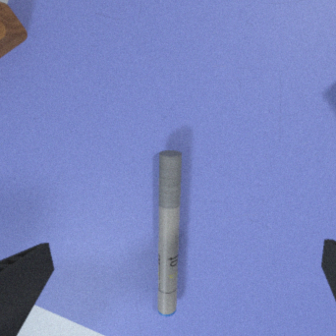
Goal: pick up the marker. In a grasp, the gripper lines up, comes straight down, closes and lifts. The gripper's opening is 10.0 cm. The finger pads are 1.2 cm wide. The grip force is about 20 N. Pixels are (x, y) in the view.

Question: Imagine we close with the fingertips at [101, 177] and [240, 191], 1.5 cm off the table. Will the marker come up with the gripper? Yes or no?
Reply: No
